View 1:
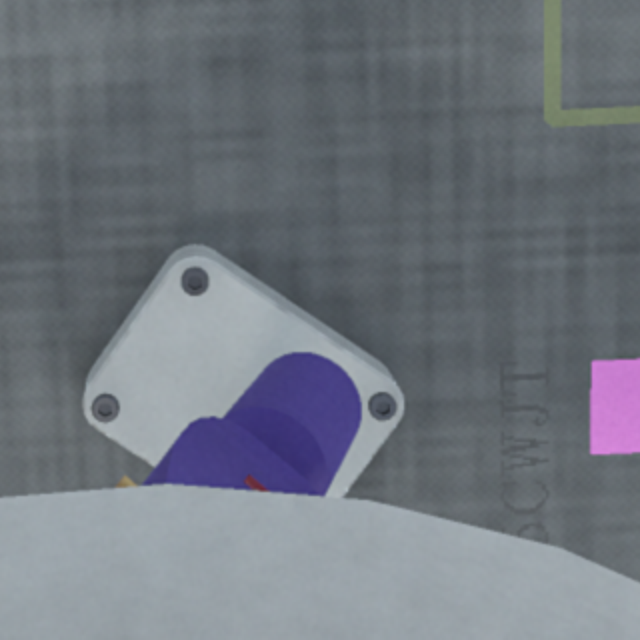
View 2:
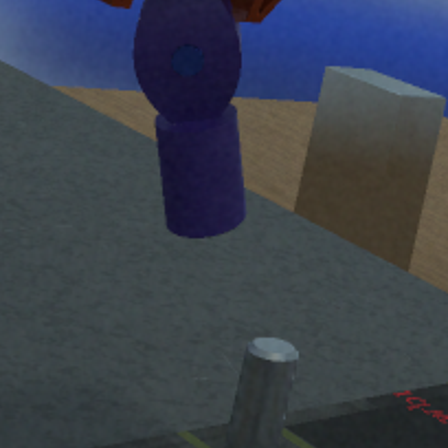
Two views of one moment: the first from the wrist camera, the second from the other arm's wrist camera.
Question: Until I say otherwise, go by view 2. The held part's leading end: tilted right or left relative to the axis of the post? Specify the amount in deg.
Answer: Right, 16°

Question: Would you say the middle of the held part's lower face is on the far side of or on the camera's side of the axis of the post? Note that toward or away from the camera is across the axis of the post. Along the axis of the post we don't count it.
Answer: Far side

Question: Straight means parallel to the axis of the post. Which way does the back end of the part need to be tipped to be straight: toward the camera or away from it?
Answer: The back end needs to be tipped away from the camera.

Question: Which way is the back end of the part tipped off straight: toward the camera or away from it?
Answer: The back end is tipped toward the camera.

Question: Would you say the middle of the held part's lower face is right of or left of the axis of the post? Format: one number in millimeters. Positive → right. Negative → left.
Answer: -17.4
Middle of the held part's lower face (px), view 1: [307, 404]
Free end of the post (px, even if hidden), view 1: [288, 543]
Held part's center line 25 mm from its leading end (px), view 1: [257, 478]
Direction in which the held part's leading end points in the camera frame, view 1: [0.36, -0.13, 0.92]
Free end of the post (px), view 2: [274, 345]
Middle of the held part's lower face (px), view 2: [206, 219]
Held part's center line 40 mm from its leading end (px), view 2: [186, 27]
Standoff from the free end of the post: 14.2 mm
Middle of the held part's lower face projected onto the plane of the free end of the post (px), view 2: [191, 290]
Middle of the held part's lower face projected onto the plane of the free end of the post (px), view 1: [295, 370]
